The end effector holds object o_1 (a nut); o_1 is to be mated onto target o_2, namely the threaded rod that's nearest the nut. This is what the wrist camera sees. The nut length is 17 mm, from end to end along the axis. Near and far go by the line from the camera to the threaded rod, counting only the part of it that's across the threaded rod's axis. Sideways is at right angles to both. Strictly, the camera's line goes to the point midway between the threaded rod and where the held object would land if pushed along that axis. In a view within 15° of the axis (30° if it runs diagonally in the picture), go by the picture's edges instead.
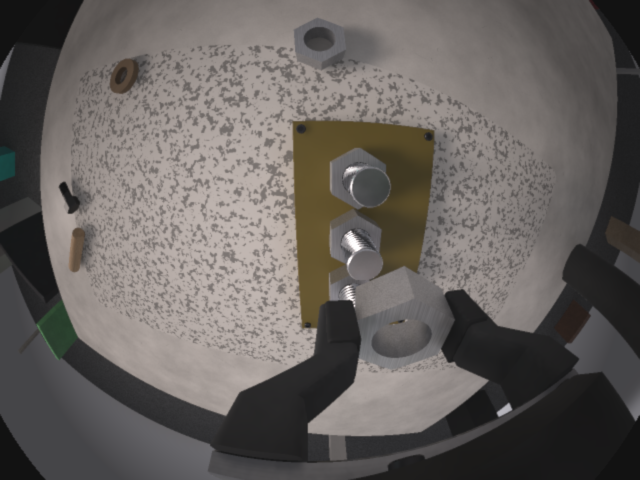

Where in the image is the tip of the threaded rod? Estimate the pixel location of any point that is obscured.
(365, 266)

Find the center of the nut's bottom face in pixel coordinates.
(395, 306)

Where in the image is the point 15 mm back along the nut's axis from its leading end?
(401, 336)

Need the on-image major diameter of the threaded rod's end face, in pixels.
34 px

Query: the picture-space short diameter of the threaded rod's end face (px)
29 px

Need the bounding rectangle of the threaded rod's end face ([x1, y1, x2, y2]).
[348, 250, 382, 280]

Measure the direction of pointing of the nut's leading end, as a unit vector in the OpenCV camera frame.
[0.13, -0.44, 0.89]

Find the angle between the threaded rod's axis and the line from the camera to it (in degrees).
32°

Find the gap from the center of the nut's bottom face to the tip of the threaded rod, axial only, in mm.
37 mm

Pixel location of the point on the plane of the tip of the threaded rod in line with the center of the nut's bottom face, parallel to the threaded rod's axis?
(374, 260)

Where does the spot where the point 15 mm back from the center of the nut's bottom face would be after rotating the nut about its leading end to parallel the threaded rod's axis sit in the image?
(408, 334)

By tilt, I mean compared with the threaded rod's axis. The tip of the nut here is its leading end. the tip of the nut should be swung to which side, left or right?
left

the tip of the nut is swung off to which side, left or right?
right
